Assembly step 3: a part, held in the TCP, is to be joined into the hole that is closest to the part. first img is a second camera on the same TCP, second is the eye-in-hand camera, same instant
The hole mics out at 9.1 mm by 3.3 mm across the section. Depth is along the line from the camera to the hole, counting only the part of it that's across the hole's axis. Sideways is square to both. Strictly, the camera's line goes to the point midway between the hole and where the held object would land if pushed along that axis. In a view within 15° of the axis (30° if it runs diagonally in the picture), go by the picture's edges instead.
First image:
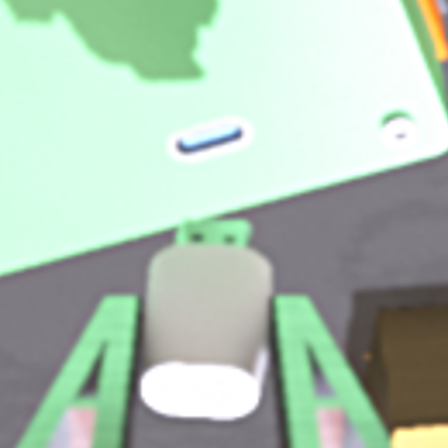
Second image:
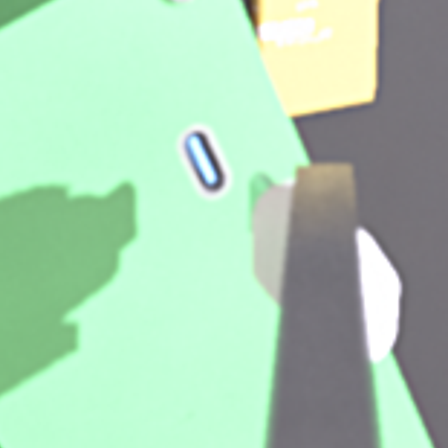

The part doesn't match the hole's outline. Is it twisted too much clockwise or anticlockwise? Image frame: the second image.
clockwise
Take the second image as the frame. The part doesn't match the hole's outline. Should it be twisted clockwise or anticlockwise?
anticlockwise
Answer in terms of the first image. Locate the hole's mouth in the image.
(209, 139)
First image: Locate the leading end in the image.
(215, 225)
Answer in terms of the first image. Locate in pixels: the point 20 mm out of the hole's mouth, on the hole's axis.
(205, 257)
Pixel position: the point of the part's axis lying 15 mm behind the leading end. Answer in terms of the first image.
(206, 322)
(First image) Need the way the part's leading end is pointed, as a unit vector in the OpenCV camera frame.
[0.07, -0.70, 0.71]
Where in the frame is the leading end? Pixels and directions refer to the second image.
(258, 203)
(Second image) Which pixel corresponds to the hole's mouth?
(204, 162)
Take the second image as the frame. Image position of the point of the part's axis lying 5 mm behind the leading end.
(276, 224)
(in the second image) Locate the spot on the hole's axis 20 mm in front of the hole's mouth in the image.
(274, 234)
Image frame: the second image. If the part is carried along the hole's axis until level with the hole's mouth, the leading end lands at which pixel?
(209, 154)
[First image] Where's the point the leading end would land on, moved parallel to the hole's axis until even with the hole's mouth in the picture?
(217, 143)
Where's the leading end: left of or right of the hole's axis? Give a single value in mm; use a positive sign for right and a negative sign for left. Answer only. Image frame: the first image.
1.0
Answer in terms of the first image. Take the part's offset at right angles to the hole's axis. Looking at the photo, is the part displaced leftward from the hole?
No
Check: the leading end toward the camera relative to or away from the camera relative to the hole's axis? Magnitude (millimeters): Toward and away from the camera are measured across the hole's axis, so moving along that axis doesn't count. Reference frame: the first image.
0.6 mm away
